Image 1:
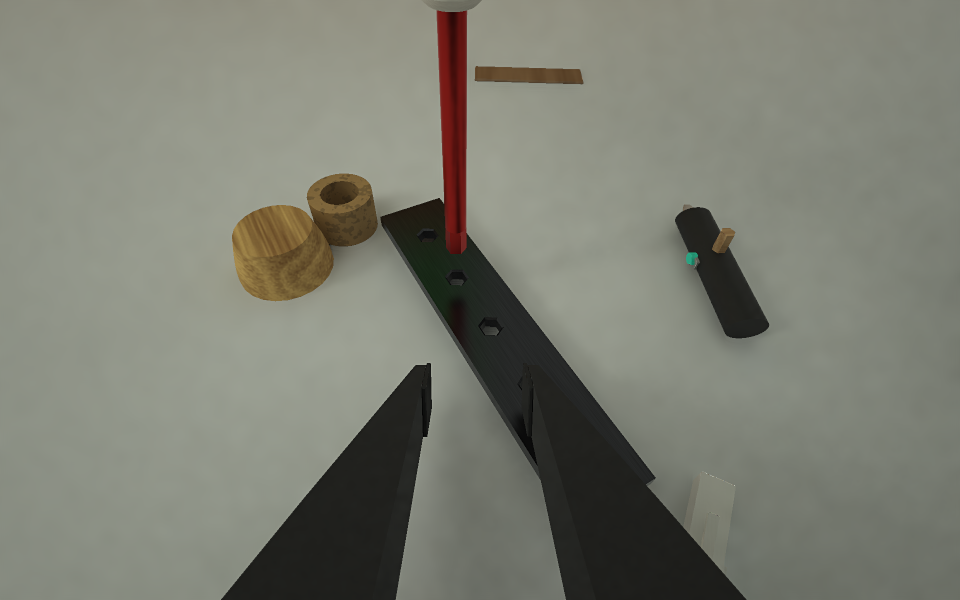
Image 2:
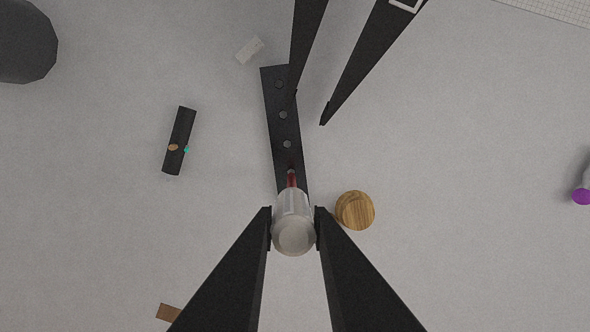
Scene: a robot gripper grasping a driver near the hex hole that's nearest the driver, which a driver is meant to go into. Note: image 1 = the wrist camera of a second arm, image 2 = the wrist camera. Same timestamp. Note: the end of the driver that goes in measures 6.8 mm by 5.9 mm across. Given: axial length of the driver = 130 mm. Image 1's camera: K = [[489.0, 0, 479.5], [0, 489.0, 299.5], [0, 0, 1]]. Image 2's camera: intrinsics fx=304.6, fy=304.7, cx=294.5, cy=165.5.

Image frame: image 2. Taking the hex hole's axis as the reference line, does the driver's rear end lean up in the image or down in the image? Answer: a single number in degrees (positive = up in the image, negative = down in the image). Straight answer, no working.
0
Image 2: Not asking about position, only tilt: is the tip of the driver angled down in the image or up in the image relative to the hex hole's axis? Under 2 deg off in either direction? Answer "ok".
ok
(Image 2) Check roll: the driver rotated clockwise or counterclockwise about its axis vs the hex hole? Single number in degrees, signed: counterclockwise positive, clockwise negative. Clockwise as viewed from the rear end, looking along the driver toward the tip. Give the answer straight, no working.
0
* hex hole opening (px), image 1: (456, 277)
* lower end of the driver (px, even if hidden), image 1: (456, 248)
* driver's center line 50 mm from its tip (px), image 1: (453, 108)
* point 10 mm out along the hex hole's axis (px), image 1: (456, 257)
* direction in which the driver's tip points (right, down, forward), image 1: [-0.02, 0.63, 0.77]
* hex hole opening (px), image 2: (291, 172)
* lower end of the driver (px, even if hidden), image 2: (291, 176)
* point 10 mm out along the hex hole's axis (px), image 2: (291, 174)
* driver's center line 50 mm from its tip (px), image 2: (291, 190)
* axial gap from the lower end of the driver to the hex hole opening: 14.2 mm
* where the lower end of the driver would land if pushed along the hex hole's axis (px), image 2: (291, 172)
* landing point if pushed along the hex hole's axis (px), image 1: (456, 277)
